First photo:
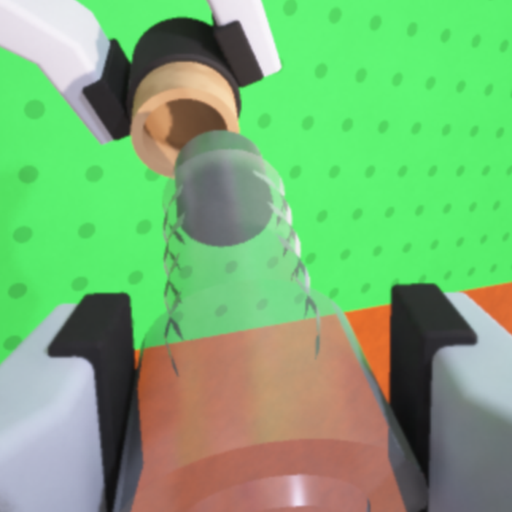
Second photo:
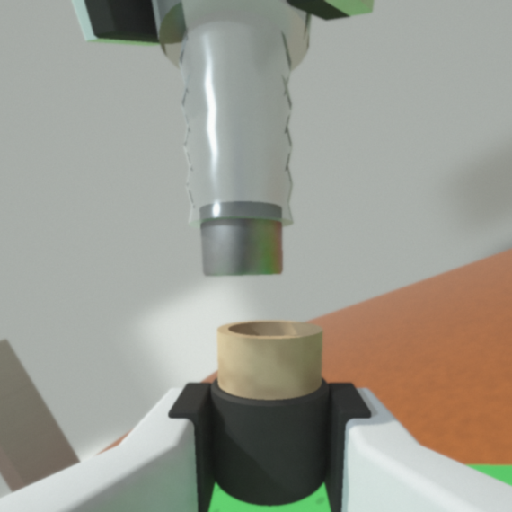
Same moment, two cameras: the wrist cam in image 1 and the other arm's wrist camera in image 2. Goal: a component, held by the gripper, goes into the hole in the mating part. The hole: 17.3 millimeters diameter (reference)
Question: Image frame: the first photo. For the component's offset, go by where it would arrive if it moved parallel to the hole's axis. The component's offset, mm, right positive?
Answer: 6.0 mm
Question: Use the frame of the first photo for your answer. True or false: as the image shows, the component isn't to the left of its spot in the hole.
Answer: True
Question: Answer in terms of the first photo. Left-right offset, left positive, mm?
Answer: -6.0 mm
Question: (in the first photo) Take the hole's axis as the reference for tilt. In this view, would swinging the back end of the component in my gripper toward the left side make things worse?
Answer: No
